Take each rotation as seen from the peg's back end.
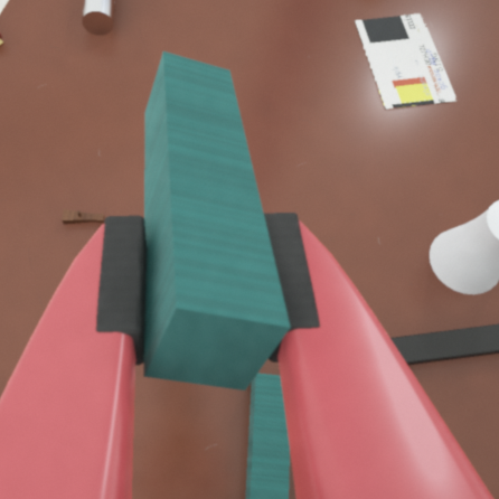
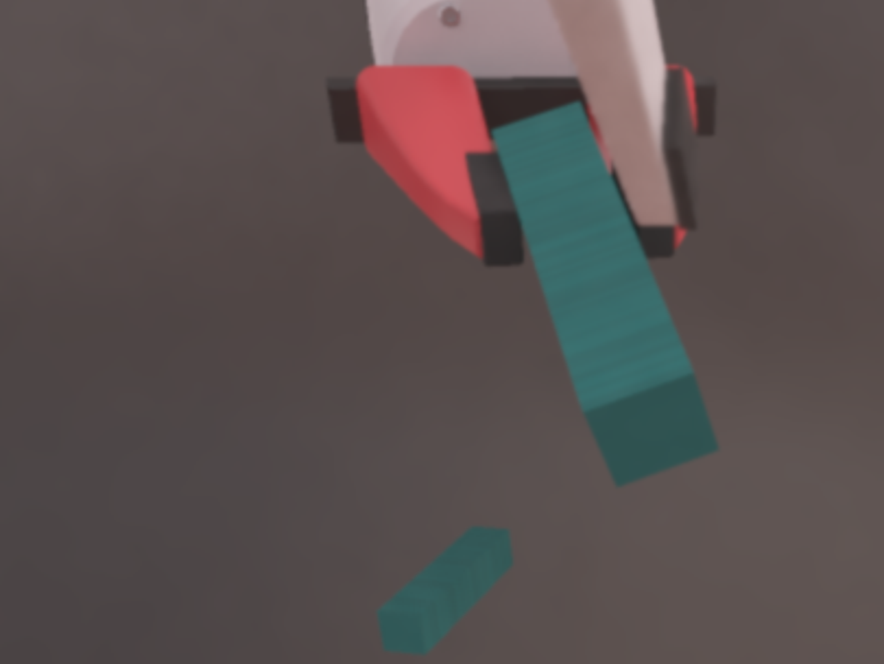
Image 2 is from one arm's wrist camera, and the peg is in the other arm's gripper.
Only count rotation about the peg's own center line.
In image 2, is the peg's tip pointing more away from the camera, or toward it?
Toward
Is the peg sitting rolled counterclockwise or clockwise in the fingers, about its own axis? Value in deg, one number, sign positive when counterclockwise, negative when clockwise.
-18
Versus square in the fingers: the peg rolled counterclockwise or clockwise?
Clockwise
